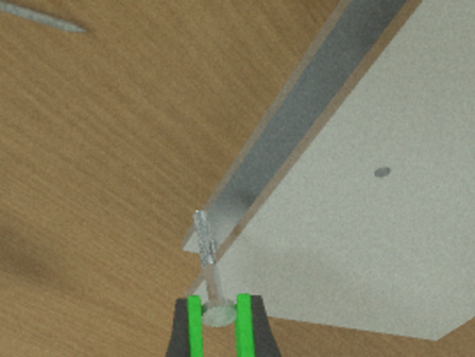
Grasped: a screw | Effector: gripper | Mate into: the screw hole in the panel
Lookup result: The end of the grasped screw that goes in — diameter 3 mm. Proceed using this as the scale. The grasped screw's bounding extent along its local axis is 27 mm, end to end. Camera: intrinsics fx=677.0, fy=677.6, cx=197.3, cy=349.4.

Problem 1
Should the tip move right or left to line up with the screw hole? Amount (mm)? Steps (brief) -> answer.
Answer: Tip at x=200, y=214, screw hole at x=382, y=172
Gap along the axis ≈ 1.2 mm
Pushed straight in, it lands at x=199, y=209
Its miss has a component of 186.2 px left
Scale that way ≈ 4.89 px/mm
Offset = 186.2 / 4.89 = 38.1 mm
Answer: right, 38.1 mm

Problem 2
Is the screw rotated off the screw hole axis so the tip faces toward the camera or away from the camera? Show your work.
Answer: If it were straight, the screw would be seen about 54° from end-on
It's seen about 48° from end-on
Its rear end leans 54 - 48 = 6° toward the camera, so its tip points away from the camera
Answer: away

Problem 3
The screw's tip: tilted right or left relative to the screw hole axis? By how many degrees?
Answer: left, 6°

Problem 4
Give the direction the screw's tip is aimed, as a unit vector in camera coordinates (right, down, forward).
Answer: [-0.14, -0.84, 0.52]

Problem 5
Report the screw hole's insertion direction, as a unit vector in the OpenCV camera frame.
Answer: [-0.06, -0.91, 0.42]
